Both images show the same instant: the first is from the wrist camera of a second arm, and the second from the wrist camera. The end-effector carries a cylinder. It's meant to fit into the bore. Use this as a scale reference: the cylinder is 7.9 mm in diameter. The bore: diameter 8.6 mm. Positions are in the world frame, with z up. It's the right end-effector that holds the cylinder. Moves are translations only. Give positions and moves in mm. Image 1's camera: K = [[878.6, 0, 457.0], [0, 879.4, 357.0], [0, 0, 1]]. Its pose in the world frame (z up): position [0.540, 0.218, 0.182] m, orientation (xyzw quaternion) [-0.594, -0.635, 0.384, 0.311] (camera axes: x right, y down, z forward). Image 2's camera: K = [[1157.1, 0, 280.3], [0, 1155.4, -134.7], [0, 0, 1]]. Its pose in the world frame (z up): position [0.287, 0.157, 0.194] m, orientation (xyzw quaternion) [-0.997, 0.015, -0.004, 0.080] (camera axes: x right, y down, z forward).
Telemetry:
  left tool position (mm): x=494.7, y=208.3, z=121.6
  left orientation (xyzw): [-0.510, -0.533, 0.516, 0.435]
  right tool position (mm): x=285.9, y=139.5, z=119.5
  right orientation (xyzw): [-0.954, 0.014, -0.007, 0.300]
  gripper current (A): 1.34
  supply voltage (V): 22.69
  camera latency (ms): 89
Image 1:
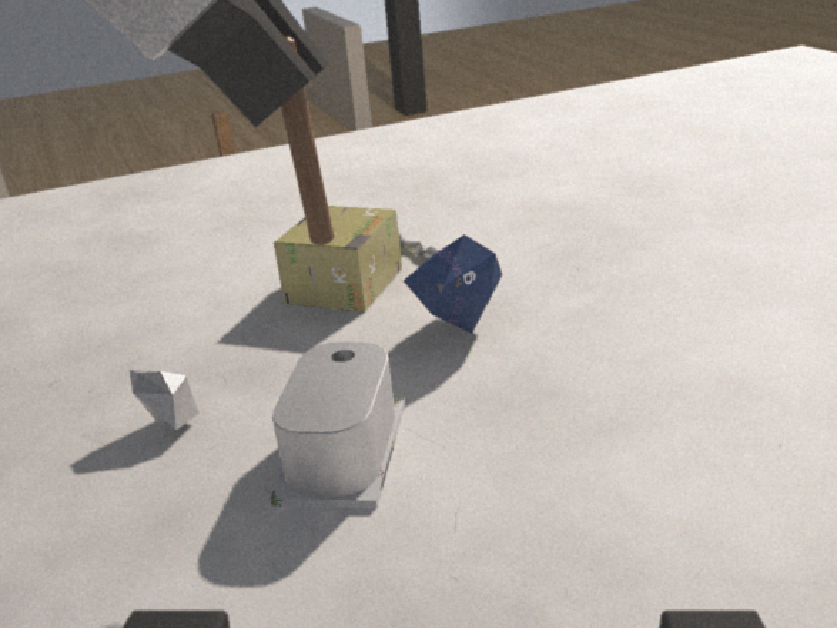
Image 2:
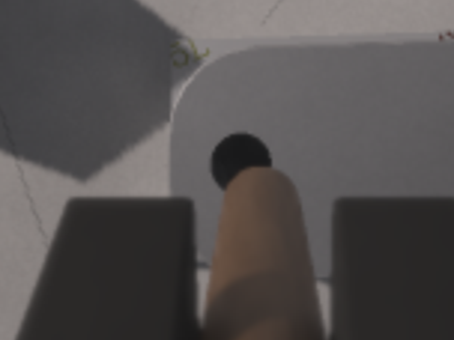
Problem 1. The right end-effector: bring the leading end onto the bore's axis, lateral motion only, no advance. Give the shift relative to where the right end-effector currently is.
x=-3.3, y=0.0, z=0.0

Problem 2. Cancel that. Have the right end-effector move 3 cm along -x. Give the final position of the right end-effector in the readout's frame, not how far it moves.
x=255.9, y=139.5, z=119.5
